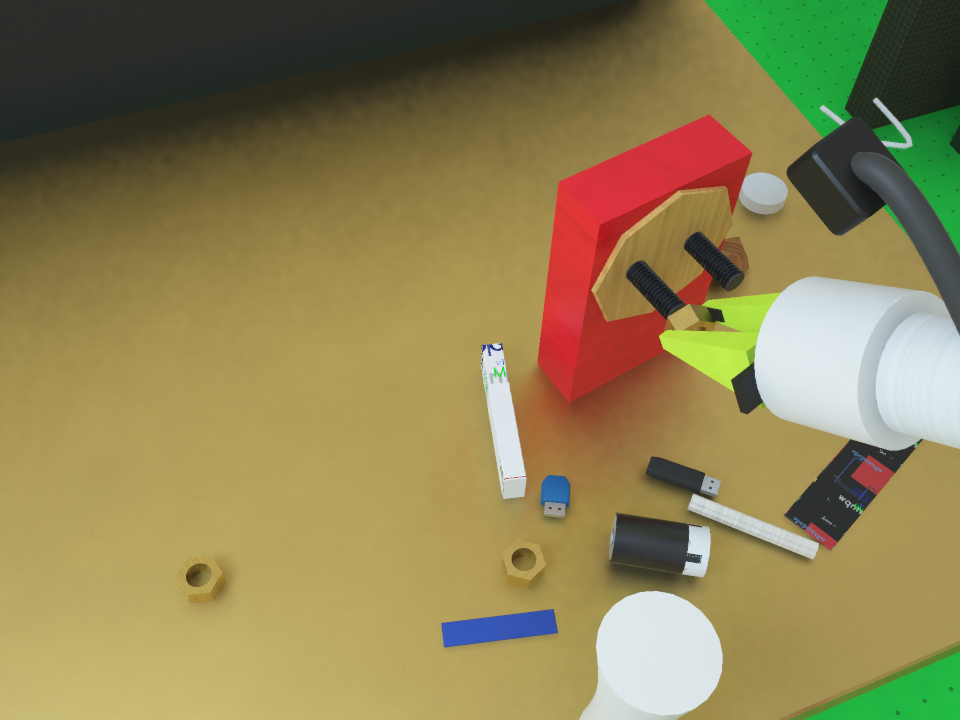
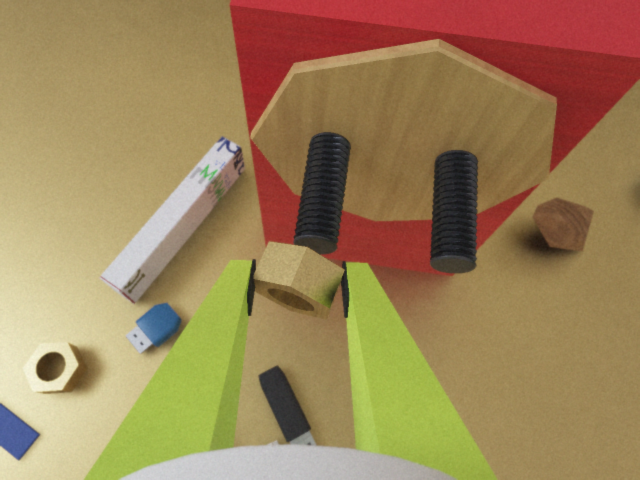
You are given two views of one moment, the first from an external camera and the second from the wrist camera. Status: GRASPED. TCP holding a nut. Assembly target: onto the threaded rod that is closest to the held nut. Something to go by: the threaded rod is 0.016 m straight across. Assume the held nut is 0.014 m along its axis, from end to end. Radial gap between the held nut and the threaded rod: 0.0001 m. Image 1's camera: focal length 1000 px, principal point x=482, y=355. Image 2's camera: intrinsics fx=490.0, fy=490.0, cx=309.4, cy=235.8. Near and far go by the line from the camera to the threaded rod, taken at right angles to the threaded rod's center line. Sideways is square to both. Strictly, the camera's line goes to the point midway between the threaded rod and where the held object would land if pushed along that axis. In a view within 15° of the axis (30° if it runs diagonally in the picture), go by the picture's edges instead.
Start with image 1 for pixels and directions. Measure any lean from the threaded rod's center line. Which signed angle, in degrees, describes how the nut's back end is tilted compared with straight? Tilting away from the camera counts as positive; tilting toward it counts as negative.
-7°

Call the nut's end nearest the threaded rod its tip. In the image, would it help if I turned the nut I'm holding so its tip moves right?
No

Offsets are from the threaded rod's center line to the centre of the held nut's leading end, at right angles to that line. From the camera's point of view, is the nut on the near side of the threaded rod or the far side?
The near side.
